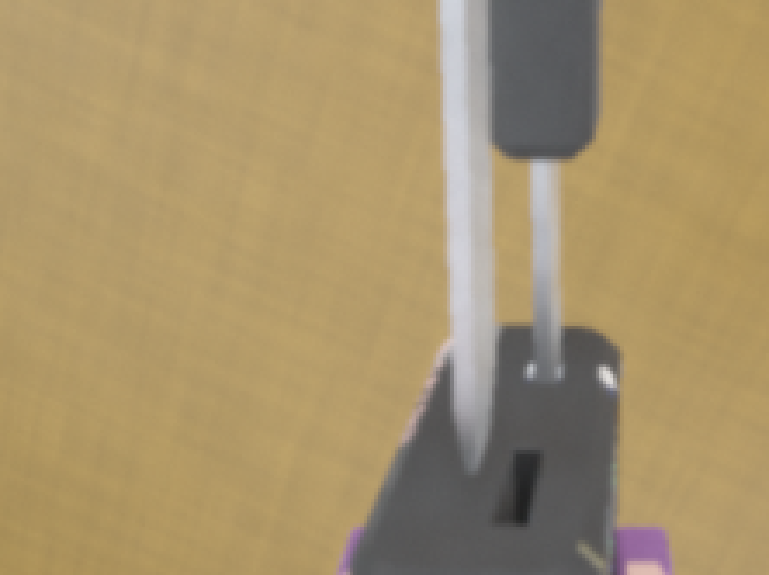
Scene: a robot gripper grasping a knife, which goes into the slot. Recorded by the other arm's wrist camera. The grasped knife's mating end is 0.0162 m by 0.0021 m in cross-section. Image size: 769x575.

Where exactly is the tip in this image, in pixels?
(477, 453)
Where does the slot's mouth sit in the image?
(519, 483)
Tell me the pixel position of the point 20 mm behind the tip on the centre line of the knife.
(473, 278)
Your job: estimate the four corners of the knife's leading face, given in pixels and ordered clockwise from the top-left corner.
(479, 435), (488, 435), (475, 473), (466, 473)
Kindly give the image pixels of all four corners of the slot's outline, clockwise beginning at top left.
(512, 446), (543, 447), (528, 524), (493, 522)
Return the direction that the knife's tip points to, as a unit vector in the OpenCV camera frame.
[-0.01, 0.89, 0.46]
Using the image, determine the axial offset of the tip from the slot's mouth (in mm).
1.9 mm
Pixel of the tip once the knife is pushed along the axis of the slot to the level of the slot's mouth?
(478, 469)
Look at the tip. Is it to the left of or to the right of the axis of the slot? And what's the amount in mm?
left, 4.6 mm
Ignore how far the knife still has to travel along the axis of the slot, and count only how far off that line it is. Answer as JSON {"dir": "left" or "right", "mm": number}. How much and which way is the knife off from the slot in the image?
{"dir": "left", "mm": 4.6}
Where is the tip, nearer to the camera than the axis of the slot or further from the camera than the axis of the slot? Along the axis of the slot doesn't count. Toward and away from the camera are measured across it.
further
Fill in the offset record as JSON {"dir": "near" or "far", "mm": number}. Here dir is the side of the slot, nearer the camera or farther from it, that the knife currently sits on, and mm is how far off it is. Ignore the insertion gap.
{"dir": "far", "mm": 3.7}
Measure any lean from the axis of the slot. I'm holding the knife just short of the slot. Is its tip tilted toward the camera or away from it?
Toward the camera.
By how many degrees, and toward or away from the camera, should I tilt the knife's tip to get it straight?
3 degrees, away from the camera.
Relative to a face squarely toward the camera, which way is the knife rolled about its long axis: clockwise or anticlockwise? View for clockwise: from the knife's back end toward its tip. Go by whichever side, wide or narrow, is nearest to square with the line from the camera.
clockwise
